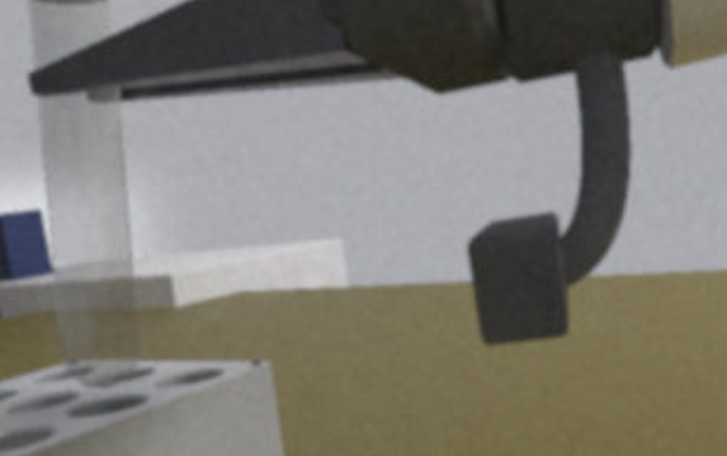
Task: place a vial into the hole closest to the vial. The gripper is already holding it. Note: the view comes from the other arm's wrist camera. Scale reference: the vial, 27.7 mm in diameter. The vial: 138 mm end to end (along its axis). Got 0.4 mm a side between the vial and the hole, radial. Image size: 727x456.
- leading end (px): (104, 386)
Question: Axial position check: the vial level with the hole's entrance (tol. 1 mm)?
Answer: no
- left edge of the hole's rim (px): (68, 413)
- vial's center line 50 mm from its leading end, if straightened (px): (79, 251)
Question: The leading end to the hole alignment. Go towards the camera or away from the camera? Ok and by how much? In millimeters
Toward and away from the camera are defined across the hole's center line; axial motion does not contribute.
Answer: Can't tell exactly from this view: somewhere between 15 mm towards and 4 mm away. A closer look or another angle would help.
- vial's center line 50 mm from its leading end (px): (92, 249)
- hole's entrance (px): (107, 405)
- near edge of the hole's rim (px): (109, 413)
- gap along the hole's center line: 7 mm
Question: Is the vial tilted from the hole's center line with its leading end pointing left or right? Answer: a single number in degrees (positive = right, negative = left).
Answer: -5
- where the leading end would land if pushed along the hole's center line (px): (107, 405)
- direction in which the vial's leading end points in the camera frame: [0.05, 0.99, 0.13]
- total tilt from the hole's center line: 5°
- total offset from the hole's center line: 1 mm
